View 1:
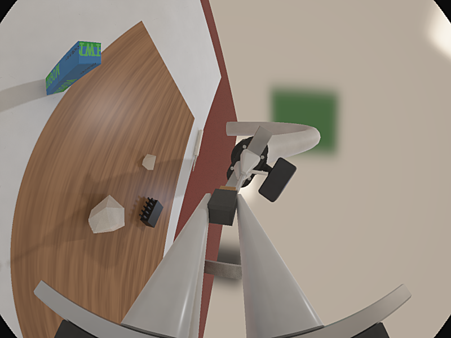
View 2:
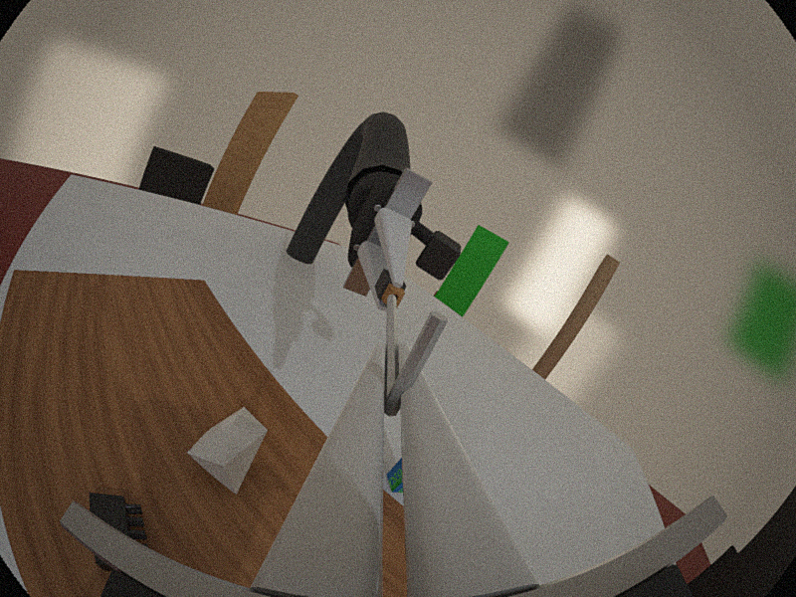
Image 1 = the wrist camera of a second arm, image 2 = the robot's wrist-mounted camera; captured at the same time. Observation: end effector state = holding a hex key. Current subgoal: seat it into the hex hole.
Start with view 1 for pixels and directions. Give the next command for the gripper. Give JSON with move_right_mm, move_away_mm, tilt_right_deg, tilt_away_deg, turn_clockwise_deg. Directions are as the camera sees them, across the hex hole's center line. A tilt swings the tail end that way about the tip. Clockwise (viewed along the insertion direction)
{"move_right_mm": -4.3, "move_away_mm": -3.9, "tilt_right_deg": -3, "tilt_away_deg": -9, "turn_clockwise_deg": 4}
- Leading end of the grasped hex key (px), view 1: (235, 191)
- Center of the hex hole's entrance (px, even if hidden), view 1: (228, 192)
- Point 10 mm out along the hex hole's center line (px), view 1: (230, 184)
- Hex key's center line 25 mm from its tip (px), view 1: (239, 181)
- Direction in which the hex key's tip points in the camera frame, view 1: [-0.19, 0.18, -0.97]
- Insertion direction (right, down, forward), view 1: [-0.18, 0.35, -0.92]
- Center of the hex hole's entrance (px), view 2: (394, 298)
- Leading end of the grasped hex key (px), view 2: (391, 298)
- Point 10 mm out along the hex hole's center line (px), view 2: (397, 307)
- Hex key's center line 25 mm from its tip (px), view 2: (391, 322)
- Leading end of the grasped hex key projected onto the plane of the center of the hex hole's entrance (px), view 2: (388, 289)
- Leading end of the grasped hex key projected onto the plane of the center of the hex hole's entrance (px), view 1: (233, 199)
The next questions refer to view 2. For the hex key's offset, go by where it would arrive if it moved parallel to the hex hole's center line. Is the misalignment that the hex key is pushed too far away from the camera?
No
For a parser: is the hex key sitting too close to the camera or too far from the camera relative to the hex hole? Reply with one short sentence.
It is too close to the camera.
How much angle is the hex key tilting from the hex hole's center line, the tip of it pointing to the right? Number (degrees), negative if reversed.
7
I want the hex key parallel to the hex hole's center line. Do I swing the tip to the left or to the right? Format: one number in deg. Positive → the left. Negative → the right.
7
